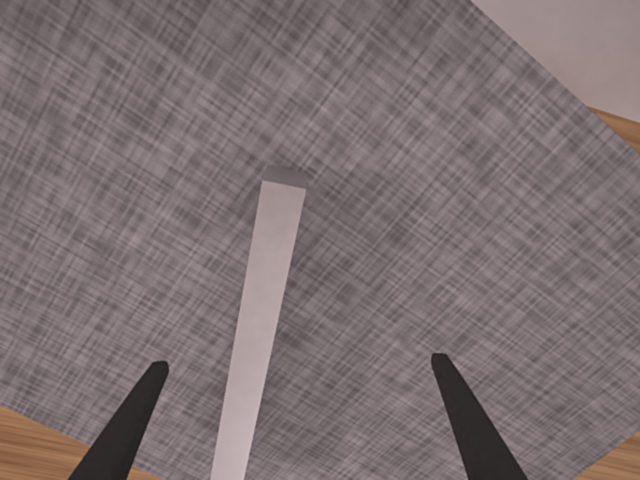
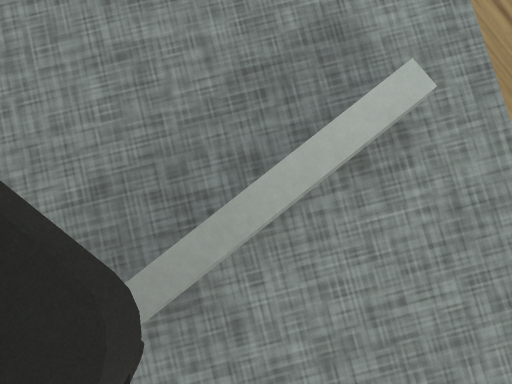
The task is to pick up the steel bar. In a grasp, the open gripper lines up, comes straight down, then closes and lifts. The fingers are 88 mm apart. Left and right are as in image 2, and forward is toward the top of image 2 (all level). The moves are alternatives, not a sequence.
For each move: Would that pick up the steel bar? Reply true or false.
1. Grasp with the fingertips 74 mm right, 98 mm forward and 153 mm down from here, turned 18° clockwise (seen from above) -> false
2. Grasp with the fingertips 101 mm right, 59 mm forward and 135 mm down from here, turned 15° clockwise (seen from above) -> false
